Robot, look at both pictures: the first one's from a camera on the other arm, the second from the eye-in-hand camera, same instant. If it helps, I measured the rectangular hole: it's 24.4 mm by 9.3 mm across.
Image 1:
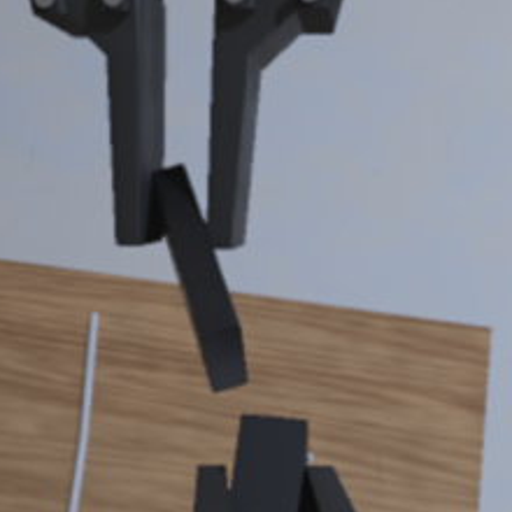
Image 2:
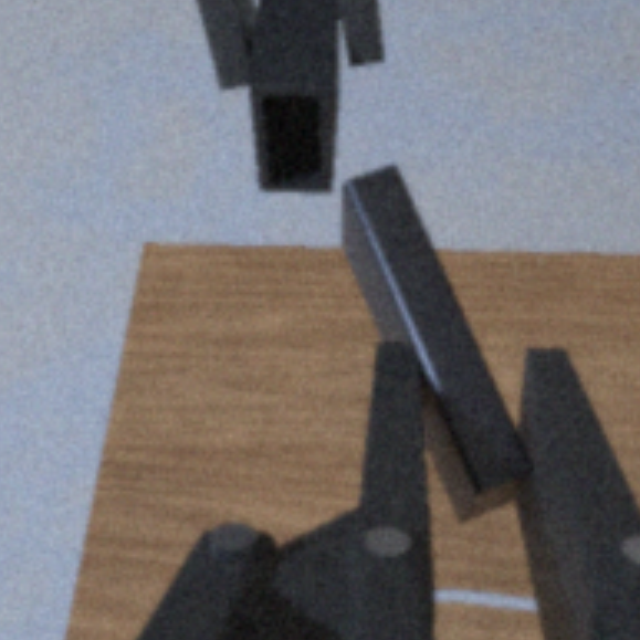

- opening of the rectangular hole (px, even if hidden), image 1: [277, 437]
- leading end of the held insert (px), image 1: [225, 361]
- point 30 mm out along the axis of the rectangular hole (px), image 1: [293, 311]
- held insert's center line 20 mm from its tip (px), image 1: [203, 292]
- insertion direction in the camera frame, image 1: [-0.16, 0.95, -0.27]
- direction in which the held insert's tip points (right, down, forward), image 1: [0.23, 0.85, -0.47]
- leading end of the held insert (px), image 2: [367, 207]
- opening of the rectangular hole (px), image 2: [293, 143]
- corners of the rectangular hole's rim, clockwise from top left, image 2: [260, 93], [320, 96], [321, 188], [269, 186]
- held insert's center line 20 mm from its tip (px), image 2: [416, 319]
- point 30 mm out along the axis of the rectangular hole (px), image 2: [277, 297]
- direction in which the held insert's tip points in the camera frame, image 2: [-0.37, -0.87, 0.34]
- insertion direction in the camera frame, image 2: [0.04, -0.85, 0.52]
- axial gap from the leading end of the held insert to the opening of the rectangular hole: 15.0 mm
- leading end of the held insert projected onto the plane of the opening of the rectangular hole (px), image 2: [371, 133]
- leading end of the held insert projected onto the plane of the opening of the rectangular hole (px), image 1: [215, 425]
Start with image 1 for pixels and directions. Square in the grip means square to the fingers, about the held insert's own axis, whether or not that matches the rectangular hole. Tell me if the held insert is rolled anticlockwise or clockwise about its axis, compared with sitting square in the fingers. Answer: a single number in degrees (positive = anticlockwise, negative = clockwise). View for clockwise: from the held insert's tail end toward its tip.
0
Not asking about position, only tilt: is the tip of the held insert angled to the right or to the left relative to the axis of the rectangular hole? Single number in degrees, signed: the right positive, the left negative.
23
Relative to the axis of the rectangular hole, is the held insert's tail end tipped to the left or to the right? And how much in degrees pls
23° left
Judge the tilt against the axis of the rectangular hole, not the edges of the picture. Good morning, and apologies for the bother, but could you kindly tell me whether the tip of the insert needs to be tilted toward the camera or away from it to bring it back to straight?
Away
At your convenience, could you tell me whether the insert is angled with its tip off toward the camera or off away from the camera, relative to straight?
Toward
